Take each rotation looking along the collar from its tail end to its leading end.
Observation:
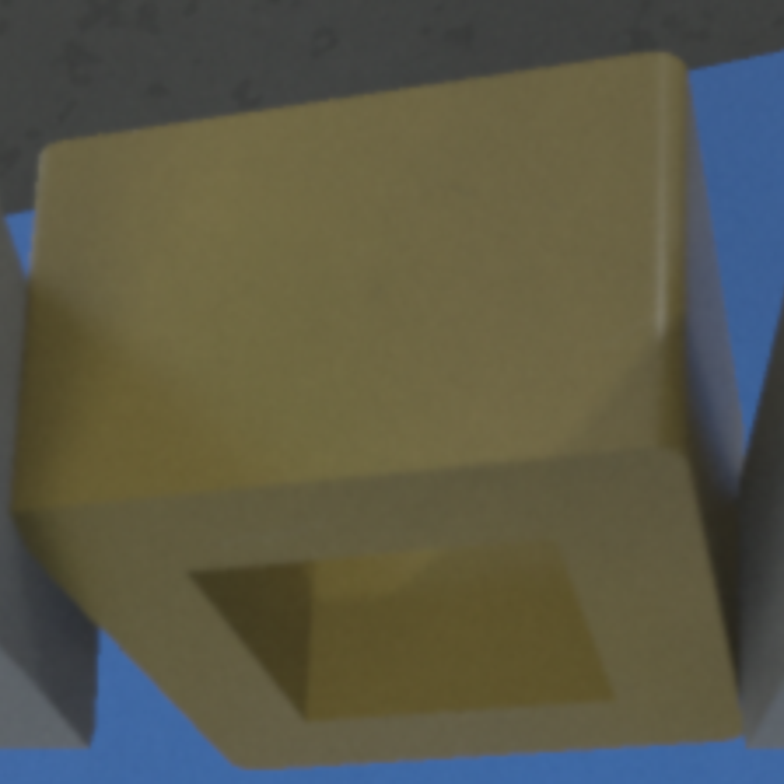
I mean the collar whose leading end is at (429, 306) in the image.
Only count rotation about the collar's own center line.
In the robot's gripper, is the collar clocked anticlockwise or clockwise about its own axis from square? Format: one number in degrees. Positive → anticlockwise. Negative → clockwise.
13
